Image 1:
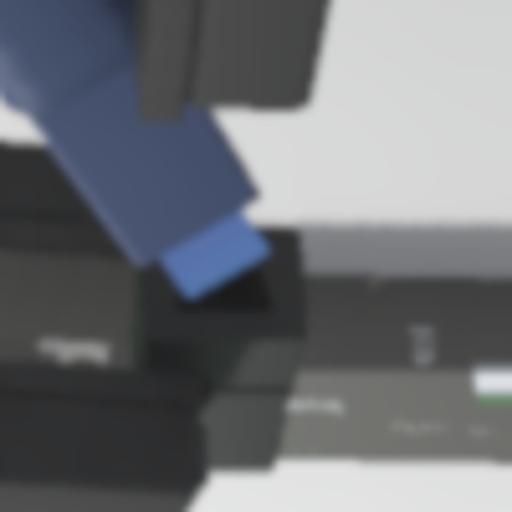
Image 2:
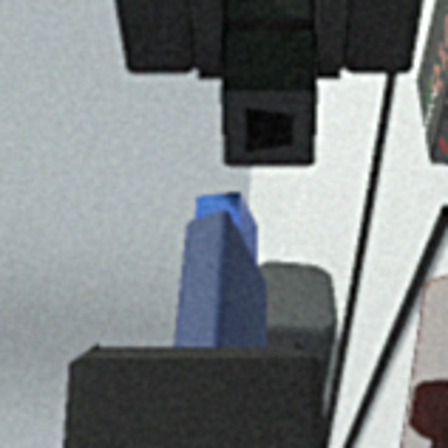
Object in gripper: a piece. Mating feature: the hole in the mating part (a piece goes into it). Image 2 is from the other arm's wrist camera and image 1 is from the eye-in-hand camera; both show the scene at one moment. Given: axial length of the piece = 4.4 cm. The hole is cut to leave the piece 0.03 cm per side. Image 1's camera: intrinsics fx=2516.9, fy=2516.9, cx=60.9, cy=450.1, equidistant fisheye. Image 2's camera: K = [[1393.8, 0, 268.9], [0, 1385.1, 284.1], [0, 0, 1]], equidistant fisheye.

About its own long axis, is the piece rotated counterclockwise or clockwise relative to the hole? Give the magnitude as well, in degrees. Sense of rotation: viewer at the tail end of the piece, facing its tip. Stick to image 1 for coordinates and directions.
counterclockwise, 23°
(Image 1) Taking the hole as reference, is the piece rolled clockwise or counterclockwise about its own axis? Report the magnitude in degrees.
counterclockwise, 23°
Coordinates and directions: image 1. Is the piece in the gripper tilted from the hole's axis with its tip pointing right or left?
right
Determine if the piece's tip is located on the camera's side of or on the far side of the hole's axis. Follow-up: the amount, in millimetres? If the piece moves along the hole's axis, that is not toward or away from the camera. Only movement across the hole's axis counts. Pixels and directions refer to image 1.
camera's side, 3.5 mm
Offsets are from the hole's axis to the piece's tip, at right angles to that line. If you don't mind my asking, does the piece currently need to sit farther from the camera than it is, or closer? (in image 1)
farther
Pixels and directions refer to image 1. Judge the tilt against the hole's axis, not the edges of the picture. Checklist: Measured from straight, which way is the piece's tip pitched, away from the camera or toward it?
The tip is pitched 5° away from the camera.
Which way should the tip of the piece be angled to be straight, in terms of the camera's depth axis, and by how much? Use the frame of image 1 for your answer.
Toward the camera, 5°
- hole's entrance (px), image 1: (223, 282)
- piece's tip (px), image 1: (218, 254)
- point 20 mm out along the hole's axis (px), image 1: (249, 127)
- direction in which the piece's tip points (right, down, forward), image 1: [0.34, 0.36, 0.87]
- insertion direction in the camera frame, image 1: [-0.02, 0.40, 0.92]
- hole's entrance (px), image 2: (269, 130)
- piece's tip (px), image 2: (230, 214)
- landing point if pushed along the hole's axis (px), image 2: (232, 121)
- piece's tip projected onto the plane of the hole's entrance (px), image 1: (206, 326)
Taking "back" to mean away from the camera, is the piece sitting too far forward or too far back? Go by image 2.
too far forward
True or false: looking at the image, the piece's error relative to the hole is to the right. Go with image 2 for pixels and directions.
False
